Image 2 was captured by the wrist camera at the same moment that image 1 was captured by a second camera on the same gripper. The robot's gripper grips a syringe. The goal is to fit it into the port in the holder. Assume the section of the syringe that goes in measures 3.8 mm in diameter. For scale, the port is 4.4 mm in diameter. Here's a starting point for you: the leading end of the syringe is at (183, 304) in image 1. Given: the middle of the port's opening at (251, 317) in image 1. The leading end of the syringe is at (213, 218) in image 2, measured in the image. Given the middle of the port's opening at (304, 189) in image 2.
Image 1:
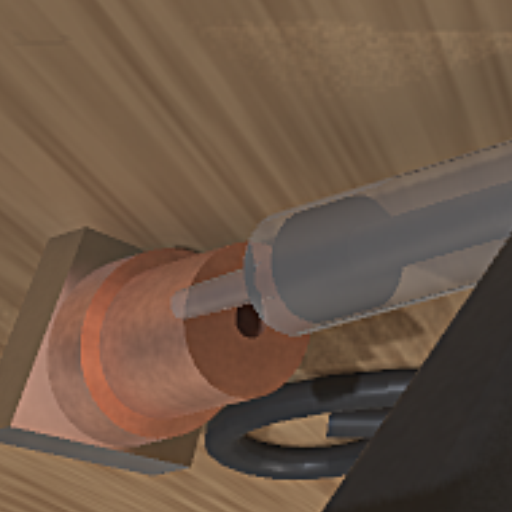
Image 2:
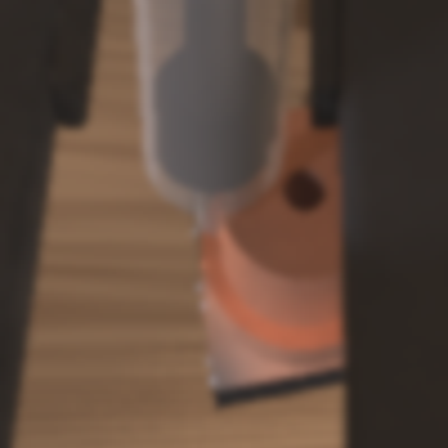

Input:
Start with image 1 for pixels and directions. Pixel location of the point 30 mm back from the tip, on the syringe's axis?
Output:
(428, 232)

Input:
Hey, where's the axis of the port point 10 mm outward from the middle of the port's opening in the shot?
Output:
(323, 298)

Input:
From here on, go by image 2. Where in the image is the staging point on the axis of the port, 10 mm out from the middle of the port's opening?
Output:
(306, 142)

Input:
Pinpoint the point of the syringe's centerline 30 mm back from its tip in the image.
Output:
(215, 49)

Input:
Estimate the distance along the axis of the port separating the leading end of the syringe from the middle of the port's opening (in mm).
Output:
0.8 mm

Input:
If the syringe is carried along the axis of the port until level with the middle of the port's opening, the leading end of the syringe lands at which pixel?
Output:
(213, 222)

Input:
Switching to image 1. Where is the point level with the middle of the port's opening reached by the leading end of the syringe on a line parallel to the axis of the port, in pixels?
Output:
(177, 305)

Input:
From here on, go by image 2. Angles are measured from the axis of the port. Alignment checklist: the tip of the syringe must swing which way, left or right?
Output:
right

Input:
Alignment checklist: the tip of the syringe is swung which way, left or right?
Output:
left

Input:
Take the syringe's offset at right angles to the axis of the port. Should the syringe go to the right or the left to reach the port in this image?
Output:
The right

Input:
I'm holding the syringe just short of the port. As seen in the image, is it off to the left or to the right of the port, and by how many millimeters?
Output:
To the left, 8.8 mm

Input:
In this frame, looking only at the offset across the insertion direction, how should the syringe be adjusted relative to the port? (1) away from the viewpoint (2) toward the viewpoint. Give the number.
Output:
1

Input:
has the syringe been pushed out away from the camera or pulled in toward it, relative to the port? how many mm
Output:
pulled in toward the camera, 2.9 mm

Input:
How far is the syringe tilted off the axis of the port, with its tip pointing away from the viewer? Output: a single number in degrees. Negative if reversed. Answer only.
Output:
-2

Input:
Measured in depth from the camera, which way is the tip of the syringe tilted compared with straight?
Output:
Toward the camera

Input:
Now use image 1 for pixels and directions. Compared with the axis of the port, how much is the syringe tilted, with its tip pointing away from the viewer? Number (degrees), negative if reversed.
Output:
-2

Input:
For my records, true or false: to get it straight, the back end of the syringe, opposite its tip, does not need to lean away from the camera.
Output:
True
